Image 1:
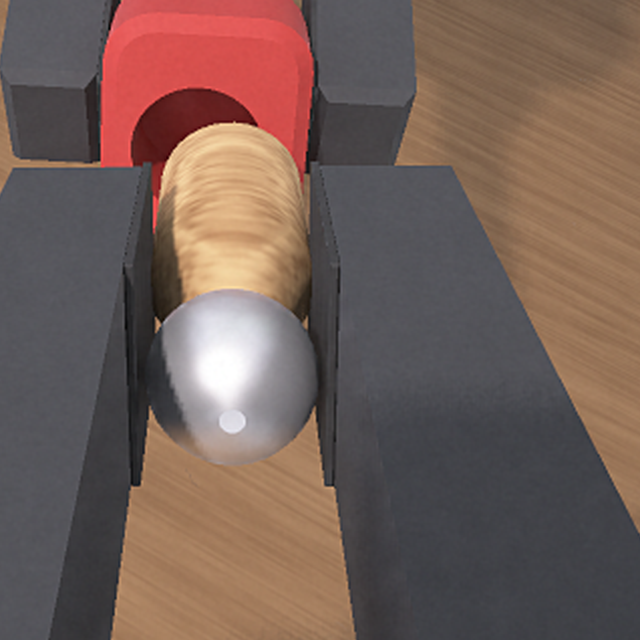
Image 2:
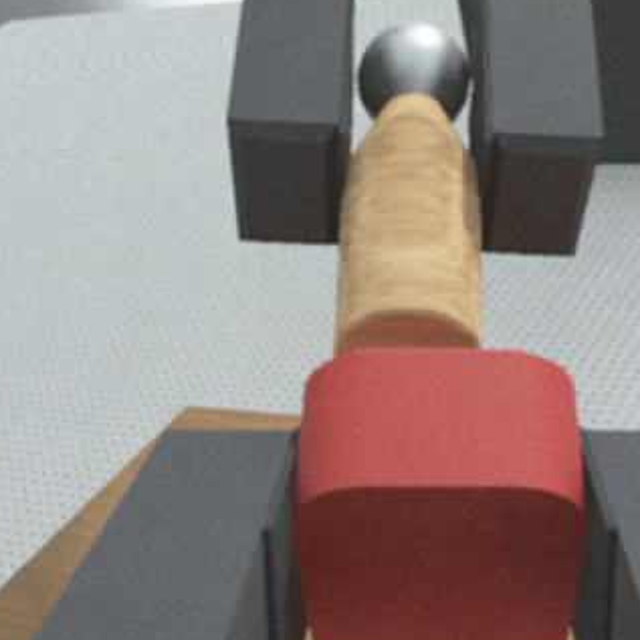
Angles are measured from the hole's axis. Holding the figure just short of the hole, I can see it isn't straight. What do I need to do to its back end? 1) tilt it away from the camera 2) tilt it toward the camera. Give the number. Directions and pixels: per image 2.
1

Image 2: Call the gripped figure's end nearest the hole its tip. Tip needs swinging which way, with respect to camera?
Toward the camera.

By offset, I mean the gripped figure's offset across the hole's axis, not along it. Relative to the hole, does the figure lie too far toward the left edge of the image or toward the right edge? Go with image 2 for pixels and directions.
It lies too far toward the left edge.

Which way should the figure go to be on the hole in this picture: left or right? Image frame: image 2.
right
